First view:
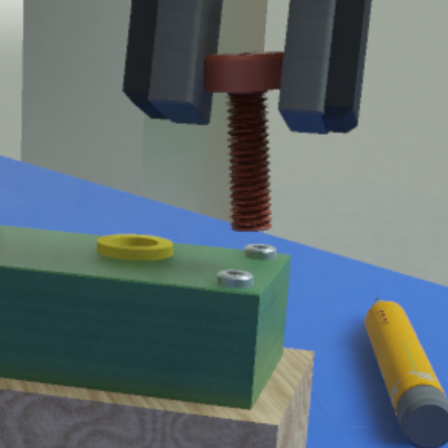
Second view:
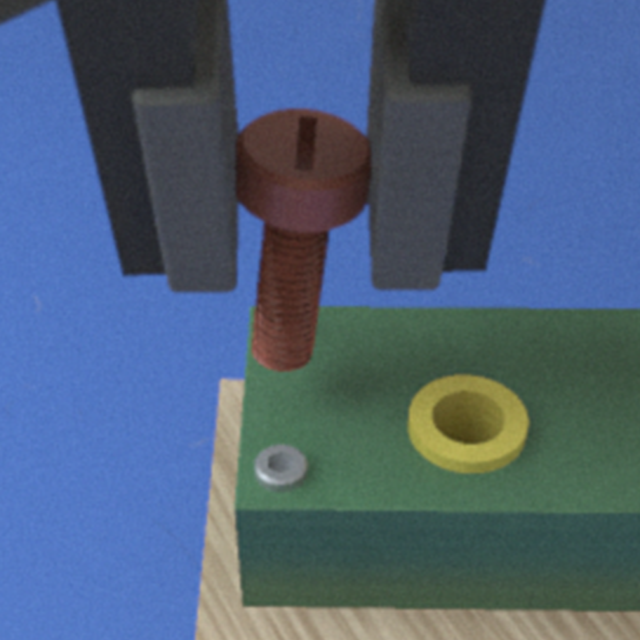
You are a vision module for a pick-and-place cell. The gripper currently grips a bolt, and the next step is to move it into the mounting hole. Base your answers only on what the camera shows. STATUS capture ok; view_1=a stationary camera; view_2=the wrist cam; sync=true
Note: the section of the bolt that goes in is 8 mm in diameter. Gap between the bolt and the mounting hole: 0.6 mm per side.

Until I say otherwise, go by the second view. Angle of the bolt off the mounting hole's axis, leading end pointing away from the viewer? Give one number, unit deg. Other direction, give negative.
-1
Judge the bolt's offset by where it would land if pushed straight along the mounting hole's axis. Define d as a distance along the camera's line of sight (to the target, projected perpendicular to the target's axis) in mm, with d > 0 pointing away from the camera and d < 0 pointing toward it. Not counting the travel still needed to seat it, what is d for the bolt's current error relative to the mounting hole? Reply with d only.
4.2
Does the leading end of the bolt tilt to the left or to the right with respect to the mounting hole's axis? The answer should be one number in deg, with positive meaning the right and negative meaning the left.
-6
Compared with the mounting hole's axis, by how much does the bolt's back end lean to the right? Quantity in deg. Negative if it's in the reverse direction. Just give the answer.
6
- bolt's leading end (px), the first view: (251,228)
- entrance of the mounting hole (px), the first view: (135,241)
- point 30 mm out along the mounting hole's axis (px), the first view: (142,84)
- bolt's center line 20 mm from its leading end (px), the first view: (247,118)
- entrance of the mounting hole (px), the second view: (468,417)
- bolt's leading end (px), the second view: (282,351)
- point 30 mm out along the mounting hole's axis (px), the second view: (493,229)
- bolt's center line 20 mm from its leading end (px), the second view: (296,226)
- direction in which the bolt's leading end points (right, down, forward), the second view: [-0.09, 0.71, 0.70]
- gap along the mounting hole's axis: 5.9 mm
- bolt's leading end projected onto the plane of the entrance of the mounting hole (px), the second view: (283,384)
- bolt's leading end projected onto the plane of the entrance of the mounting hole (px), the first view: (249,259)
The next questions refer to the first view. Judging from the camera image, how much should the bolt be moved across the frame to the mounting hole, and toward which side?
21.9 mm toward the left
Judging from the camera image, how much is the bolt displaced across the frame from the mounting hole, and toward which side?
21.9 mm toward the right
